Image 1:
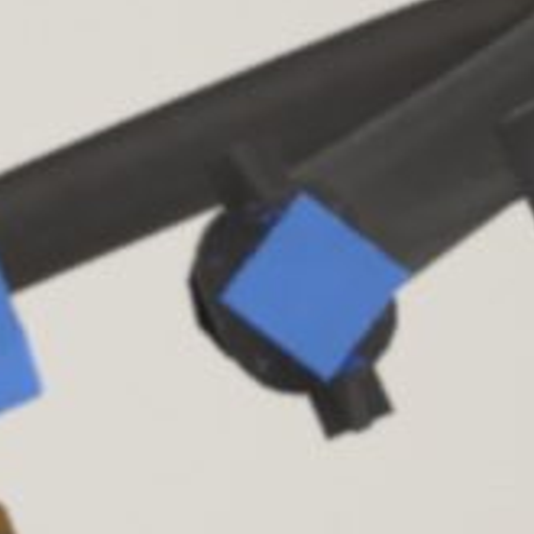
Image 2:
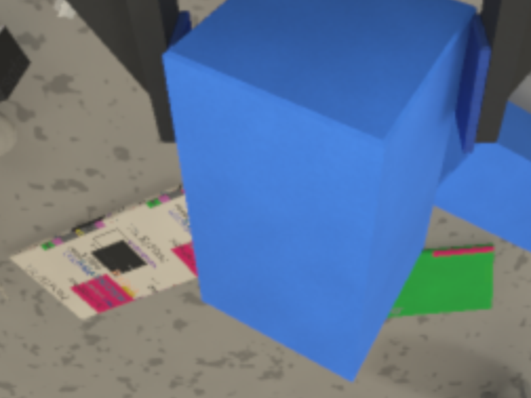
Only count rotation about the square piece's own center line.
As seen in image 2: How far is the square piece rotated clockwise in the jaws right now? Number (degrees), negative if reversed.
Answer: +29
